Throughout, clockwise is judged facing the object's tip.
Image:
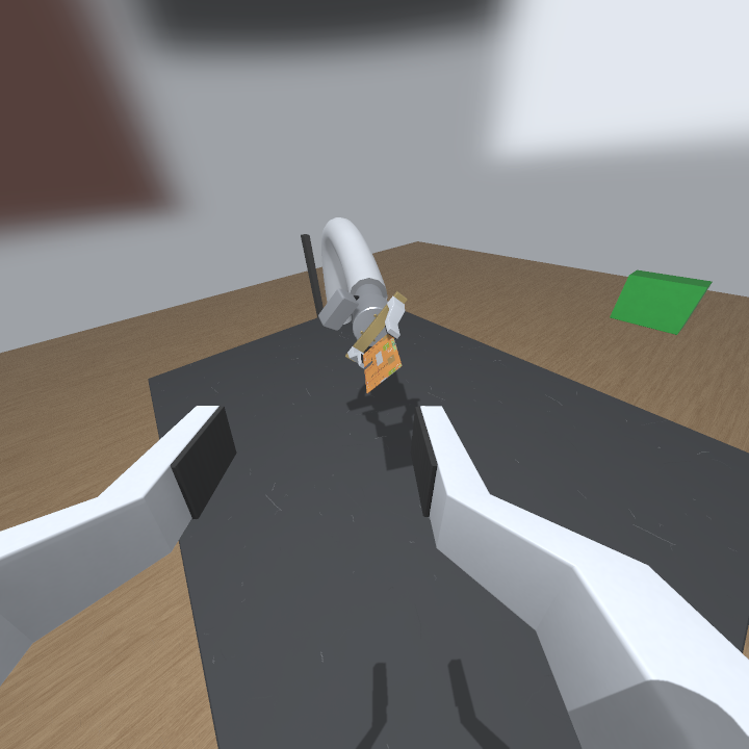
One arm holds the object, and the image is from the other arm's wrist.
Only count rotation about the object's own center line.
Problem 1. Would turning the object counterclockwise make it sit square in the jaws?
Yes
